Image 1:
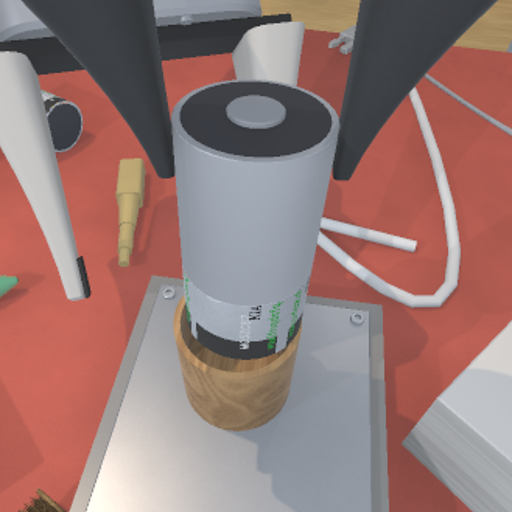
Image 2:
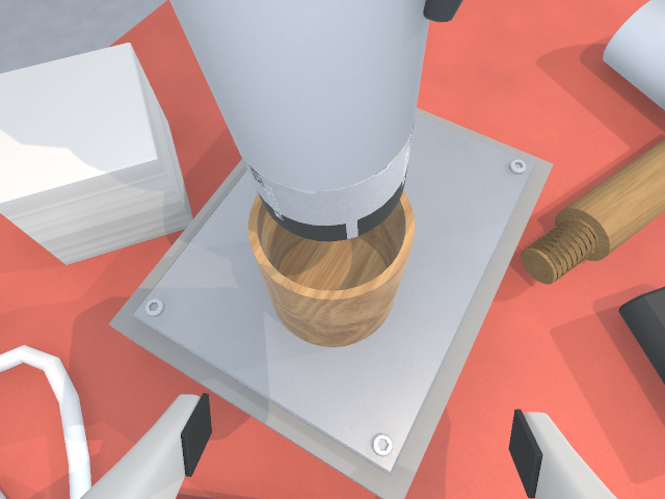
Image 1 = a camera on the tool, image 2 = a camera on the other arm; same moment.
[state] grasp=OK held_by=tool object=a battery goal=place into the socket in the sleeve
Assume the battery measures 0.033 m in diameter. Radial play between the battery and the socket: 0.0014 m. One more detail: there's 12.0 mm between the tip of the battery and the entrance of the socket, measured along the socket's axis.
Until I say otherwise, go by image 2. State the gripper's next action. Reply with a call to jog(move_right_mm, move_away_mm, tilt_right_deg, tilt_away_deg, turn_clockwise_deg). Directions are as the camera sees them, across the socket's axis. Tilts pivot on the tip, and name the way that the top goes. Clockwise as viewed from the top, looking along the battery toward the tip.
jog(-0.1, -5.3, 4, 5, 0)
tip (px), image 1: (243, 311)
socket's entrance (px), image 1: (237, 319)
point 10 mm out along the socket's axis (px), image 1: (237, 301)
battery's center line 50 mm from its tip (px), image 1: (253, 162)
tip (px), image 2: (330, 173)
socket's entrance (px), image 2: (331, 221)
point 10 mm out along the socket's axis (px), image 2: (330, 198)
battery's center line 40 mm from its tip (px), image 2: (310, 29)
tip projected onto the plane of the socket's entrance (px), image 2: (331, 202)
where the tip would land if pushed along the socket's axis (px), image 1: (243, 333)
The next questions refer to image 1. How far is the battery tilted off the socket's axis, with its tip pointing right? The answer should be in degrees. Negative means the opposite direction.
-2
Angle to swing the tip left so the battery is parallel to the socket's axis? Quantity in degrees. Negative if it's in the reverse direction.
-2
